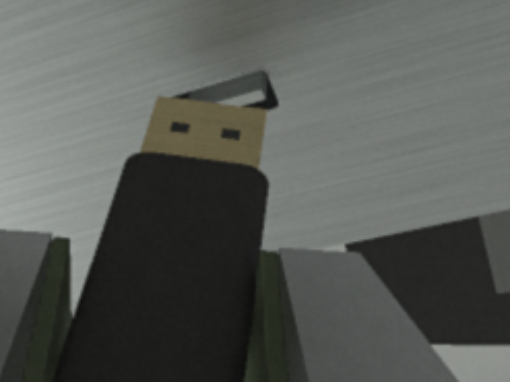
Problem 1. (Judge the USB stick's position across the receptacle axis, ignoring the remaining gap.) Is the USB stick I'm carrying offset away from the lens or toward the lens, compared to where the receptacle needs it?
It's offset toward the lens.

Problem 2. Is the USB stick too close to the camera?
Yes.

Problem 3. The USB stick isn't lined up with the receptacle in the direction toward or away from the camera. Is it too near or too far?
Too near

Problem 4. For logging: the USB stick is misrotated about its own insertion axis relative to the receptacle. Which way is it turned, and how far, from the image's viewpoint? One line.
clockwise 26 degrees

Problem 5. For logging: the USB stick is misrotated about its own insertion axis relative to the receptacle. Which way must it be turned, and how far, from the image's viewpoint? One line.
counterclockwise 26 degrees

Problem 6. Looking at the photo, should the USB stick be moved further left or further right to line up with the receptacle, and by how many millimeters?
Further right, 0.8 mm
